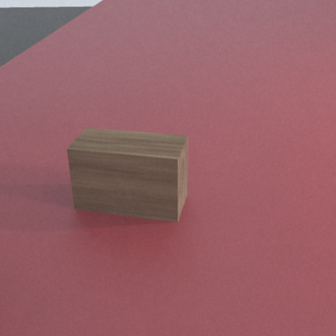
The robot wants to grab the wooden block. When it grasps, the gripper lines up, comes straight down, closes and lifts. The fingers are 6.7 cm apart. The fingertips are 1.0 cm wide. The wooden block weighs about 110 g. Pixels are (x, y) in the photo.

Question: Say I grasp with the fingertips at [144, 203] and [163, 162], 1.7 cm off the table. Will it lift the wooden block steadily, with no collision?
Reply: Yes
